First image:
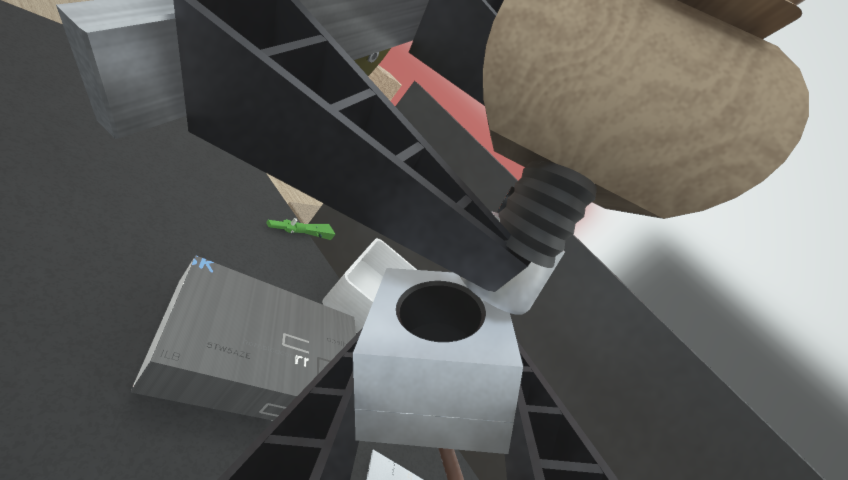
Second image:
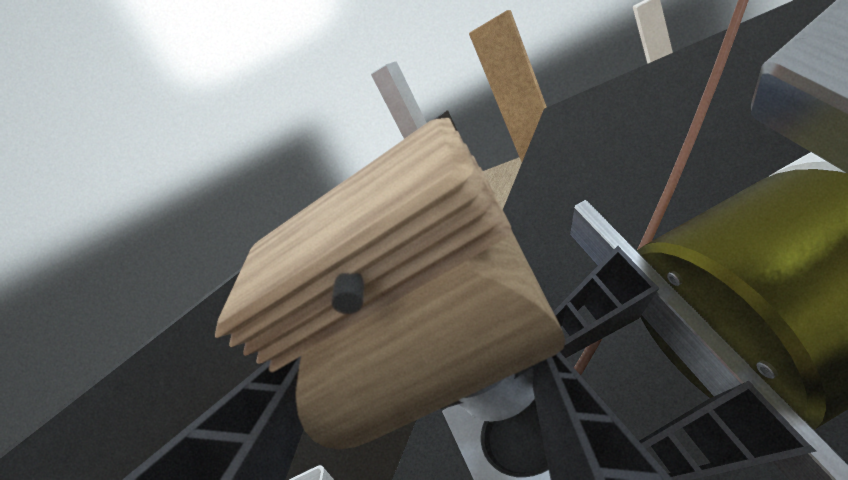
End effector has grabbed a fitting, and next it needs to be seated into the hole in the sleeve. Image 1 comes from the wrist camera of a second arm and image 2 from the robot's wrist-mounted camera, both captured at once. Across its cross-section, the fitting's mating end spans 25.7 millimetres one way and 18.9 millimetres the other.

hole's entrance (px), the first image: (440, 307)
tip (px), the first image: (492, 290)
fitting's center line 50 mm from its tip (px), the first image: (606, 95)
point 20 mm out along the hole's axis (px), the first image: (446, 232)
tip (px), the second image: (503, 389)
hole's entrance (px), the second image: (526, 430)
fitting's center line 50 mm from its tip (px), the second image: (408, 293)
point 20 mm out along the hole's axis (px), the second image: (522, 424)
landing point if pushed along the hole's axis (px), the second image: (505, 392)
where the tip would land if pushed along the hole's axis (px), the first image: (489, 311)

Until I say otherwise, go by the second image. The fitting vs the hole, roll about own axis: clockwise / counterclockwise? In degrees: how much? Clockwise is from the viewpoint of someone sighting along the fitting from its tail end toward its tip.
clockwise, 10.3°

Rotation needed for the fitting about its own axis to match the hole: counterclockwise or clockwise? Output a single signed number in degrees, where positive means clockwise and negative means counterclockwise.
-10.3

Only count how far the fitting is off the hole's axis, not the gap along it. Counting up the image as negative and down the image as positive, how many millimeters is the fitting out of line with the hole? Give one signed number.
-11.1 mm

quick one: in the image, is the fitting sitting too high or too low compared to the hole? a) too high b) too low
a

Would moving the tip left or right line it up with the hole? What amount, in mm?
right, 5.2 mm

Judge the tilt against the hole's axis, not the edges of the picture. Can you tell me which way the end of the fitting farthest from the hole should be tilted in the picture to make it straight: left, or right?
Right

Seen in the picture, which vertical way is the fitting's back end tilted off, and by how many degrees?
Up, 17.2°

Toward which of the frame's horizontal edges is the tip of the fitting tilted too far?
Toward the bottom edge

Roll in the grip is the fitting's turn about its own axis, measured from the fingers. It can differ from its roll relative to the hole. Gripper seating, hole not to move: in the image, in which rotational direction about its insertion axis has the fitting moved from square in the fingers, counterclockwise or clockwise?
Counterclockwise
